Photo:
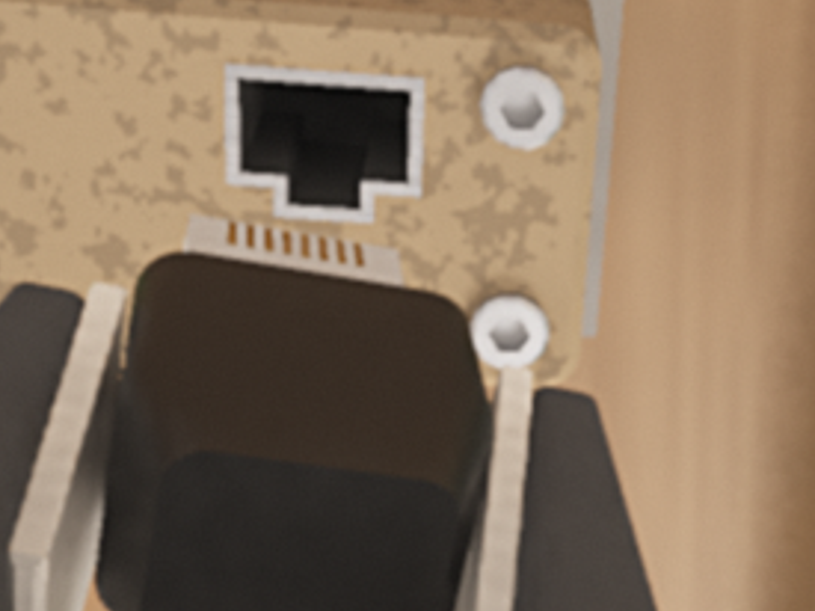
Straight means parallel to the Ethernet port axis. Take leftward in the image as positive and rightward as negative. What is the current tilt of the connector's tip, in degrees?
6.3°
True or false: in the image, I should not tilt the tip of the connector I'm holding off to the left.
True
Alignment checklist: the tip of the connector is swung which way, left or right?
left
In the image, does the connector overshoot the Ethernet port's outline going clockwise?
Yes.
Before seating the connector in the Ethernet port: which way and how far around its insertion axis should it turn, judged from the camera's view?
counterclockwise 9.2°
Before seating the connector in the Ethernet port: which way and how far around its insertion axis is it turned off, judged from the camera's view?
clockwise 9.2°
